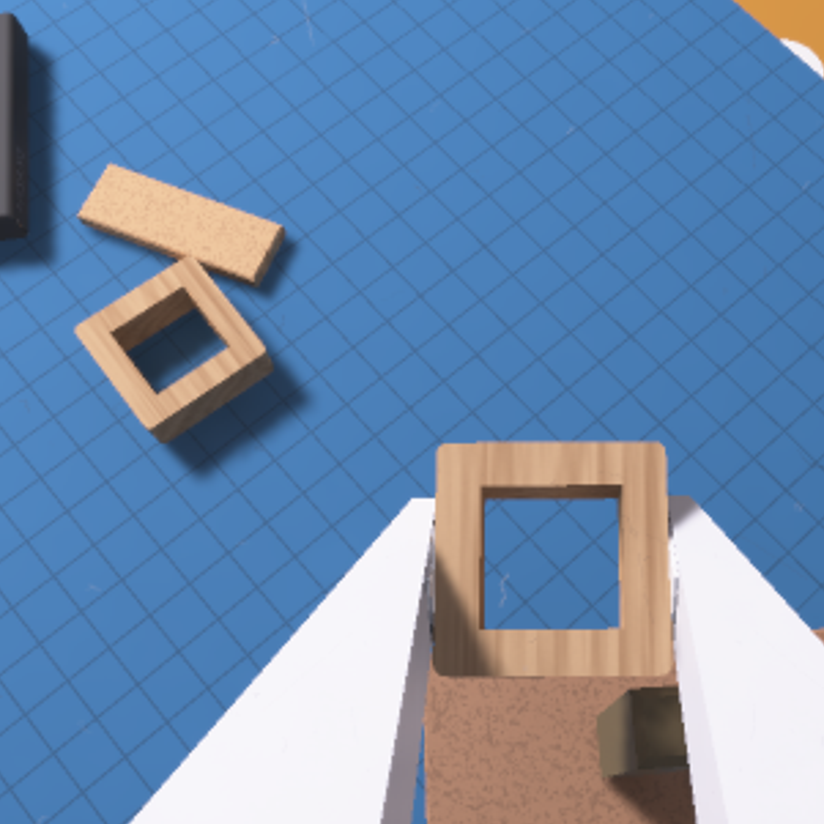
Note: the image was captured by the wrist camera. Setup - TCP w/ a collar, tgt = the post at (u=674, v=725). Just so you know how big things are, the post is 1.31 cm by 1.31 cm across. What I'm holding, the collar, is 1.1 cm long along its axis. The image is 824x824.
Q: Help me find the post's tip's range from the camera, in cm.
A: 17.4 cm
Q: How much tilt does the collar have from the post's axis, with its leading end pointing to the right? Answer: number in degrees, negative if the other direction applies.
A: 3
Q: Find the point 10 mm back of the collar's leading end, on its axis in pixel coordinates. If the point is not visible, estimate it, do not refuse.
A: [551, 557]
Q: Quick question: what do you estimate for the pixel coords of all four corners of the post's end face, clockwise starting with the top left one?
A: [642, 697], [699, 693], [706, 753], [648, 757]
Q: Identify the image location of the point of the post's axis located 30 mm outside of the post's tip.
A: [710, 709]
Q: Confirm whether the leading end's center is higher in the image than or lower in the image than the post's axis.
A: Higher
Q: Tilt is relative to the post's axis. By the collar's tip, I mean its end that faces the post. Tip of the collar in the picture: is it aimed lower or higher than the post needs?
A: higher
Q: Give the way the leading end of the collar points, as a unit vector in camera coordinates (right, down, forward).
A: [0.01, 0.22, 0.98]
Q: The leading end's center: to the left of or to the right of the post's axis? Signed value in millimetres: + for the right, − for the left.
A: -21.1
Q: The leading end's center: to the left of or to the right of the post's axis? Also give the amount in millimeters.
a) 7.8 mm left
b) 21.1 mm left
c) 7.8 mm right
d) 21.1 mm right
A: b
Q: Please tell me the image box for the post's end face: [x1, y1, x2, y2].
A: [642, 693, 706, 757]
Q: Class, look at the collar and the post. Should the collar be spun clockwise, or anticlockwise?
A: anticlockwise
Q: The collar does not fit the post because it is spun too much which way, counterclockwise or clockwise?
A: clockwise
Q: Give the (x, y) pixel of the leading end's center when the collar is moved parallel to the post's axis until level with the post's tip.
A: [545, 589]
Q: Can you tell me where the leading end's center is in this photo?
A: [551, 565]
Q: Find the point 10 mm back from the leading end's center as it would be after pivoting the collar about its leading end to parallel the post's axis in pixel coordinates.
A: [555, 549]
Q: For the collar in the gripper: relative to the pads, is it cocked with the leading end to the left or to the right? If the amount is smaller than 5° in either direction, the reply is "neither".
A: neither
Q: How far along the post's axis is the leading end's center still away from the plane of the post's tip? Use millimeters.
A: Hard to tell from nearly end-on: about 11 to 30 mm. A look from the side would settle it.
